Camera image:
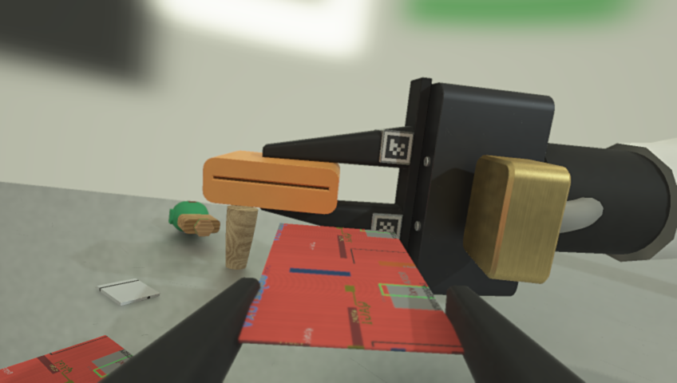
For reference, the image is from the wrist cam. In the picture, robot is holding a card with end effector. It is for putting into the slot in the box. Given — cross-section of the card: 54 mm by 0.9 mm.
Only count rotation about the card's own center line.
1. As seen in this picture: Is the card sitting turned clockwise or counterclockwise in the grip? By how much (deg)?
5 deg clockwise
